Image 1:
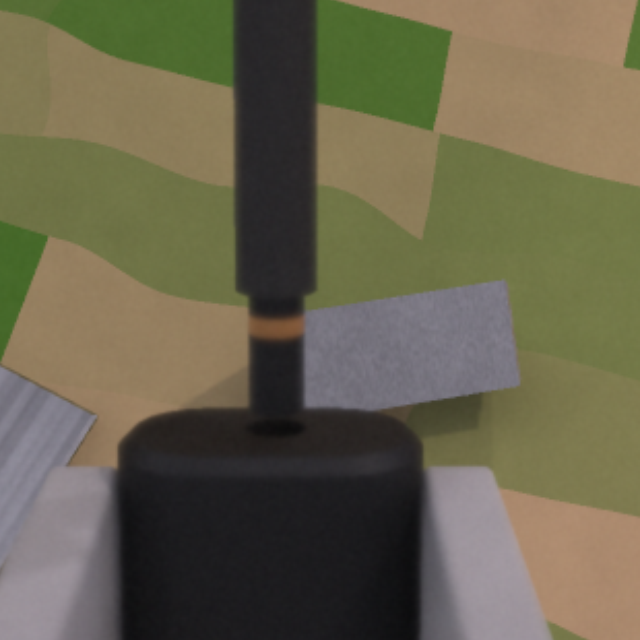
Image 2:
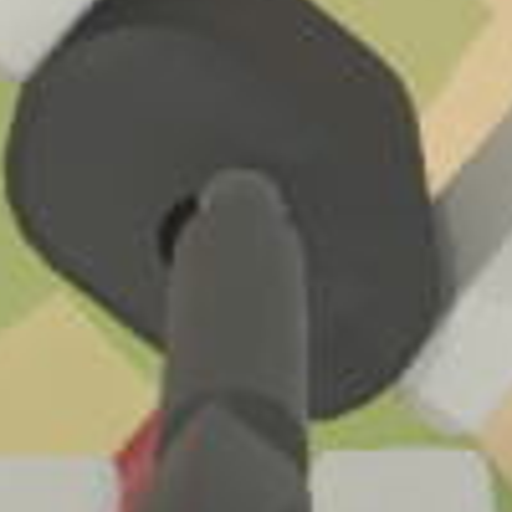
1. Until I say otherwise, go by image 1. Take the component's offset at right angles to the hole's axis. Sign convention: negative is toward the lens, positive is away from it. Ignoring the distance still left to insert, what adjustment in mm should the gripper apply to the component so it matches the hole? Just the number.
3.1

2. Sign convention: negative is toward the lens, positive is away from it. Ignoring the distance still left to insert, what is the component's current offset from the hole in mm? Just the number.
-3.1
